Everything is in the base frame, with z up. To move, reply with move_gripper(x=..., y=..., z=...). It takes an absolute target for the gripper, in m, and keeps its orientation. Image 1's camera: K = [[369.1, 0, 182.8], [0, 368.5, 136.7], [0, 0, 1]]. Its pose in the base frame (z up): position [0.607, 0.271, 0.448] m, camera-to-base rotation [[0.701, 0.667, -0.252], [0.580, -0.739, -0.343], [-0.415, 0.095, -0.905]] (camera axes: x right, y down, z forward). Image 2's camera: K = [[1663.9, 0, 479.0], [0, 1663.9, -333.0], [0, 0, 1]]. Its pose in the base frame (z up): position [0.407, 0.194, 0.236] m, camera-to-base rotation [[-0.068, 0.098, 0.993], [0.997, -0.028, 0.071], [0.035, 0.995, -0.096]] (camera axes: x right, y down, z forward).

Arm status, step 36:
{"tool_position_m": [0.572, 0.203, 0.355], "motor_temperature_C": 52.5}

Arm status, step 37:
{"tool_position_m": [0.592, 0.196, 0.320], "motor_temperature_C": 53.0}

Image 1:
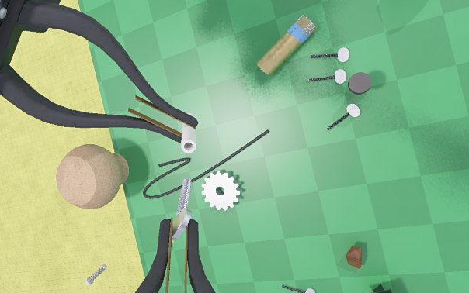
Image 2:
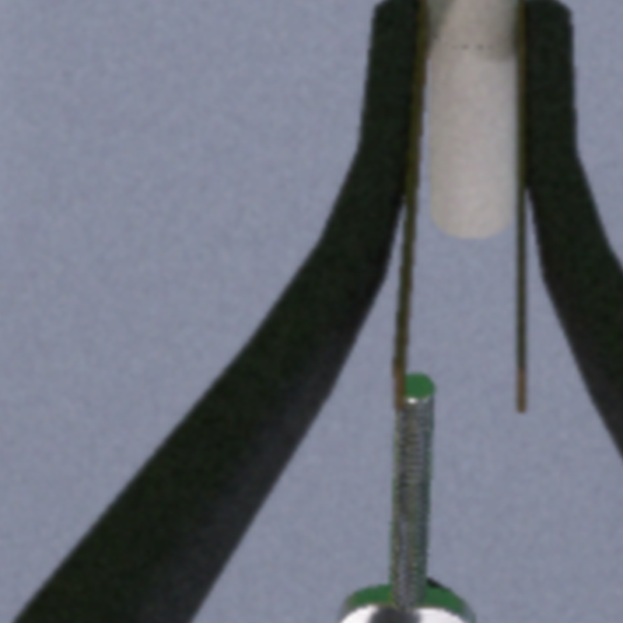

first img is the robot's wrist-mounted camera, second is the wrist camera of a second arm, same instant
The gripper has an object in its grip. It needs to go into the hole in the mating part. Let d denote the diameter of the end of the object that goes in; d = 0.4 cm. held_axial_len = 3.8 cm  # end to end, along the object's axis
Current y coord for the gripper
0.196

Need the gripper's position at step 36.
[0.572, 0.203, 0.355]

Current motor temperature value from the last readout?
53.0 C

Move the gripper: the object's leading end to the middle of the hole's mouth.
move_gripper(x=0.577, y=0.201, z=0.300)

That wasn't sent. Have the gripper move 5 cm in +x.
move_gripper(x=0.642, y=0.196, z=0.320)
